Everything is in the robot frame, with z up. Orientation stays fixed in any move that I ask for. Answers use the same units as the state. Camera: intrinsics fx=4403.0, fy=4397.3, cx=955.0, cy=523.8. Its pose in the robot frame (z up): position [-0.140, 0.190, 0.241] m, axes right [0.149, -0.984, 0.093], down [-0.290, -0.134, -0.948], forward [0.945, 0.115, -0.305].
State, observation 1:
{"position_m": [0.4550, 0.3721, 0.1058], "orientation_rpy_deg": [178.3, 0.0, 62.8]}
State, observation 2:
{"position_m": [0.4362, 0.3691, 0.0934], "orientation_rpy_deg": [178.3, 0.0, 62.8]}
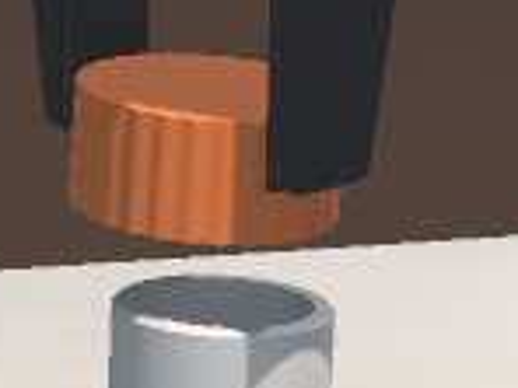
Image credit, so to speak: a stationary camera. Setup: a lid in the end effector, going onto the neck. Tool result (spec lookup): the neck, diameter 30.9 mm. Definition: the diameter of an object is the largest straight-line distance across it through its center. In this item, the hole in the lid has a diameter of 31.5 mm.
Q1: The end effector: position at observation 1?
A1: [0.4550, 0.3721, 0.1058]

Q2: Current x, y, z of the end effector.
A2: [0.4362, 0.3691, 0.0934]
